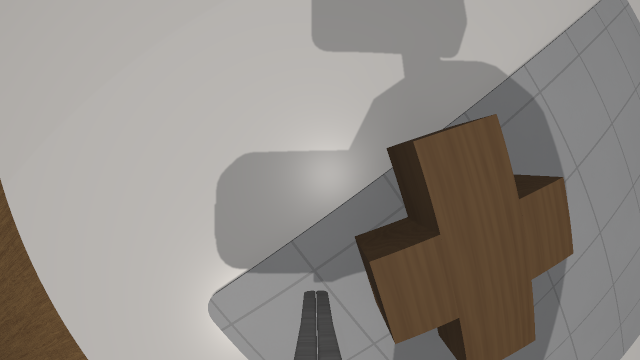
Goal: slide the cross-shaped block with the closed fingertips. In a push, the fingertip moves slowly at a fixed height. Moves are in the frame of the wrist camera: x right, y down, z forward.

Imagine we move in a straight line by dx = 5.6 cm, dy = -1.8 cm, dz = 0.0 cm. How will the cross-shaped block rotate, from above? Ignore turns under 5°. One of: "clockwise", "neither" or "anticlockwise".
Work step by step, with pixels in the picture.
The push goes from (316, 298) to (475, 242).
In the picture, it goes mostly right.
The center of mass is at (468, 247). Projected to the push's height, it's at (464, 245).
The push's line passes through the center of mass.
Pushing right, through the center of mass, slides it with almost no turn.
Answer: neither
